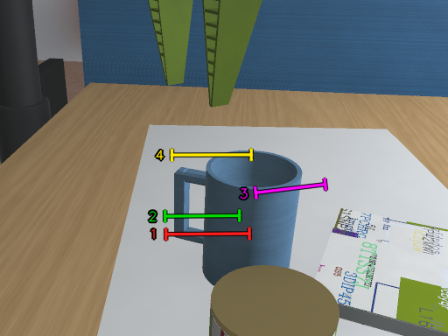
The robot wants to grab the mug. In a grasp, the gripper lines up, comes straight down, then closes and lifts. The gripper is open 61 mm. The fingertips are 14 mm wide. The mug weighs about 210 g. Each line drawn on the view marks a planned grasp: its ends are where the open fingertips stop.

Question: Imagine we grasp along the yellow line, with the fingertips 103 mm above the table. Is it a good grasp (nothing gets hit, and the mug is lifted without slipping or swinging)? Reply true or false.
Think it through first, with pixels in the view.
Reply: Open fingertips: (171, 154) and (251, 154)
Way in: clear.
Between the pads: nothing. They close 9 mm short of it.
Answer: false
